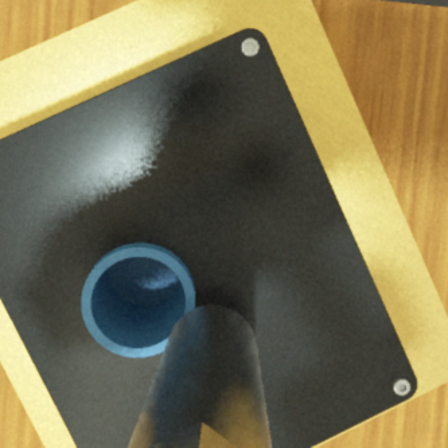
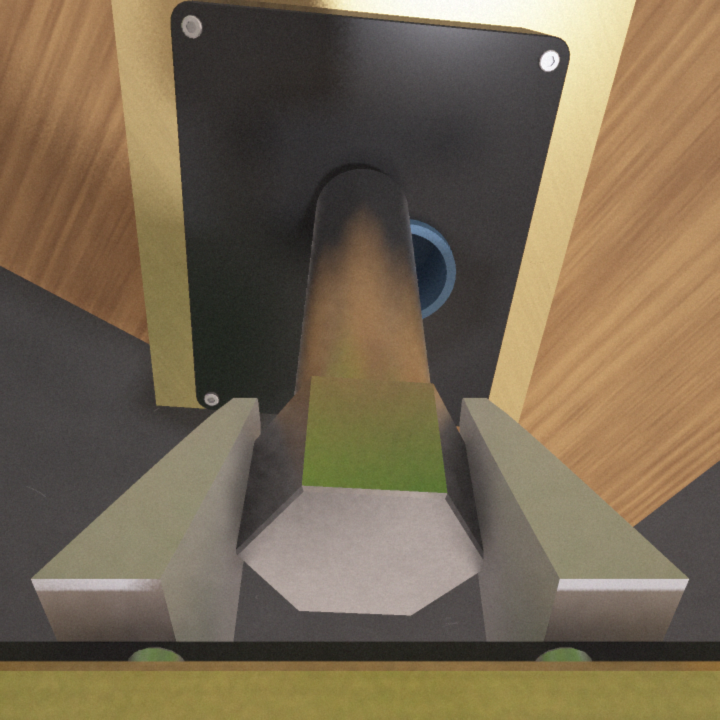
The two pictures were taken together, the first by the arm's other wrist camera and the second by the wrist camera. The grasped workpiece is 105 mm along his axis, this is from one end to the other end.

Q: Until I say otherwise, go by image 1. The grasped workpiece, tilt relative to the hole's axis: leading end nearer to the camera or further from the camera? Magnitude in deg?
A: Further, 8°
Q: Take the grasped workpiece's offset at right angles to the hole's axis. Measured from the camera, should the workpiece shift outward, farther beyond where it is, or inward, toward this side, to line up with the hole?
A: Inward
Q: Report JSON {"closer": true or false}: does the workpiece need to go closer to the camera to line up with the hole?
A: {"closer": true}
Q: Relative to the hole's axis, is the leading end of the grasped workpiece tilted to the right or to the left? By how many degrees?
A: Right, 5°
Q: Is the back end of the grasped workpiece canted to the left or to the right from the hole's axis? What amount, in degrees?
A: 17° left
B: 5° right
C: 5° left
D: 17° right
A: C
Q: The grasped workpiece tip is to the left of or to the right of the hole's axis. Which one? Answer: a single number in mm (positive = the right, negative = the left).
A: 21.1
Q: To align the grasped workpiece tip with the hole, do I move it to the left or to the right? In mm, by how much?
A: Left, 21.1 mm
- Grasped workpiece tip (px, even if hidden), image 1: (212, 348)
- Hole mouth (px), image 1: (138, 302)
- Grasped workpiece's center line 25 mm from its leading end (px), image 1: (208, 384)
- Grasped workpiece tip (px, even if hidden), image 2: (362, 209)
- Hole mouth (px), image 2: (402, 275)
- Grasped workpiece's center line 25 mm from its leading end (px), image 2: (362, 258)
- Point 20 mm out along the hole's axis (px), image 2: (406, 306)
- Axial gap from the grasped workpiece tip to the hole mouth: 3.3 mm
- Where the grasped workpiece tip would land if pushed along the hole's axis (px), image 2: (362, 206)
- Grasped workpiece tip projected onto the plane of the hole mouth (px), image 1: (211, 343)
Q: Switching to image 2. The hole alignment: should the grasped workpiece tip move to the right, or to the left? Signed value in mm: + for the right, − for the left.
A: 9.6
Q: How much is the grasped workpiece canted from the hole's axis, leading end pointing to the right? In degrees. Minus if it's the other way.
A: 1
